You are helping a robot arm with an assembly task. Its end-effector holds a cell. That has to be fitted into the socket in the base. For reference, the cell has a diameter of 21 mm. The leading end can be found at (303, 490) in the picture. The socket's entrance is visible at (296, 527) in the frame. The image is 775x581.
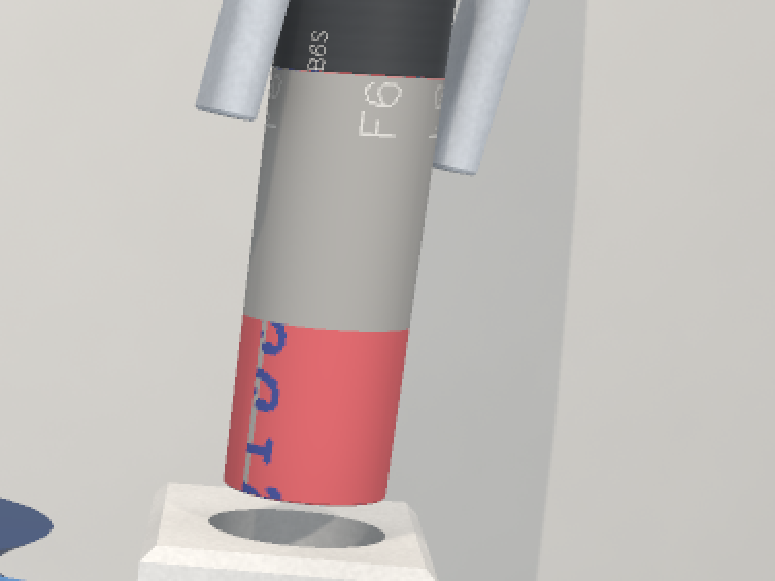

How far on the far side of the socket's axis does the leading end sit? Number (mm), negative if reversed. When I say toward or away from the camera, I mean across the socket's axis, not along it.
-0.9
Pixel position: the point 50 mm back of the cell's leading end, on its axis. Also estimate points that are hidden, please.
(355, 92)
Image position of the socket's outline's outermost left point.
(208, 519)
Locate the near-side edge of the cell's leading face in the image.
(302, 505)
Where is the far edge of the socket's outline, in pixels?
(298, 510)
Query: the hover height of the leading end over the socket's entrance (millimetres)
5.2 mm
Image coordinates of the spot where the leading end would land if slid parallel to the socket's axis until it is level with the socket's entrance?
(299, 529)
